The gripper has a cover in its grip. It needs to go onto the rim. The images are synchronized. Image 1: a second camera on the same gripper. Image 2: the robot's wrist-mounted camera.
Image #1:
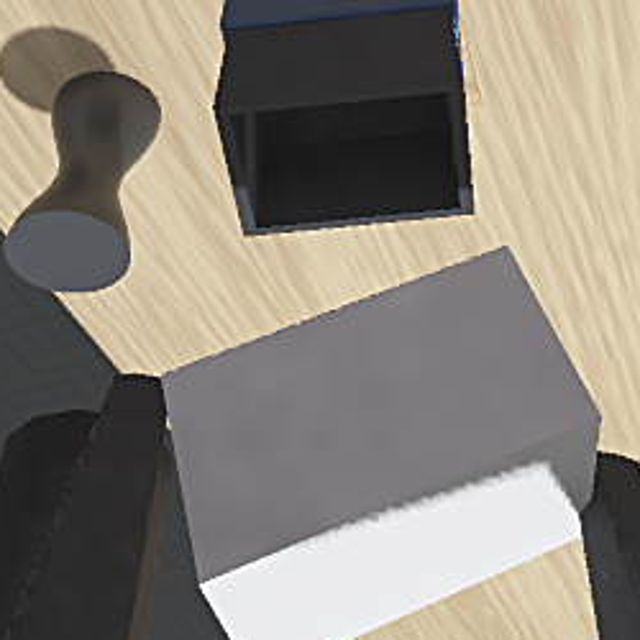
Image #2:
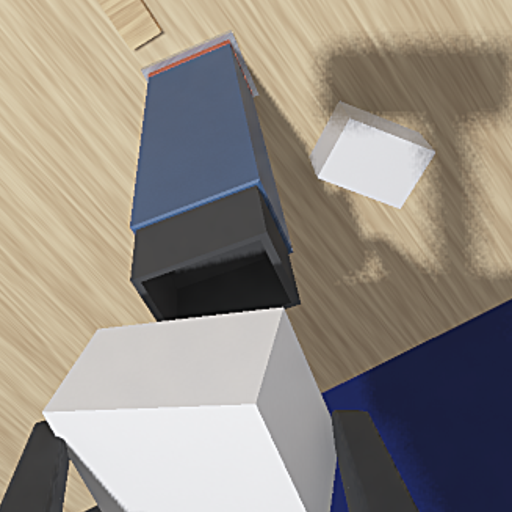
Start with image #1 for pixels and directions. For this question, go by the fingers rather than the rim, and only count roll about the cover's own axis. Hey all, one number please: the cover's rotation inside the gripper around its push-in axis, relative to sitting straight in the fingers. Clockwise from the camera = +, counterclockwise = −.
-22°
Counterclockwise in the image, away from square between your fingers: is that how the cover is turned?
Yes
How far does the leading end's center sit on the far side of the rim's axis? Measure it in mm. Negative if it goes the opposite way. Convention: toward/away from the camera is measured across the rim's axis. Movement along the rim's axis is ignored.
7
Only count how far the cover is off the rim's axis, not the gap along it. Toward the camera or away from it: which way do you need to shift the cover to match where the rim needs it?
Toward
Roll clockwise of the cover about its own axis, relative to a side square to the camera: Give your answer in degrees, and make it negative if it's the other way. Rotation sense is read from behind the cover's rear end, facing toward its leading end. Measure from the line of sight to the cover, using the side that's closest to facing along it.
4
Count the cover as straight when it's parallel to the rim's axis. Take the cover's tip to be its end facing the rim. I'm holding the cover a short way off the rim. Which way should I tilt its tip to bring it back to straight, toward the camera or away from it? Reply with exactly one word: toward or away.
away
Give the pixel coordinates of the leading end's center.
(353, 372)
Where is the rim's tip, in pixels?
(348, 163)
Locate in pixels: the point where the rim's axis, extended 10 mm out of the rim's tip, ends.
(348, 212)
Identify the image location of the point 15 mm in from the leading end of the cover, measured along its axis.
(398, 496)
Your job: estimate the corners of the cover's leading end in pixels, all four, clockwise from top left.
(160, 372), (506, 243), (507, 371), (215, 489)
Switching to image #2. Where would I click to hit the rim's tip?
(216, 292)
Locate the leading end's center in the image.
(213, 379)
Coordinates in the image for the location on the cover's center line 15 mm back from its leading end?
(188, 445)
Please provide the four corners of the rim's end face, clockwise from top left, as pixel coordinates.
(130, 280), (266, 231), (301, 304), (172, 346)
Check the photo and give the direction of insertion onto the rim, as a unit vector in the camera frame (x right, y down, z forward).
[-0.01, -0.47, 0.88]
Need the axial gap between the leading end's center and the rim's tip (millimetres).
30
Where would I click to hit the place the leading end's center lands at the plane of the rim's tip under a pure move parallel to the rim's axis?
(207, 273)
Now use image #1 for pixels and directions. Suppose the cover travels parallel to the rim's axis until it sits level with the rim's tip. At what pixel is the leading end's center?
(352, 197)
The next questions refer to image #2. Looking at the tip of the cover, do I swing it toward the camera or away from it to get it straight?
Toward
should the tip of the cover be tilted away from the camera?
no
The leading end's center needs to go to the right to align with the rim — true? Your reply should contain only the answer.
yes
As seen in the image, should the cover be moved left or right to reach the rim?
Right
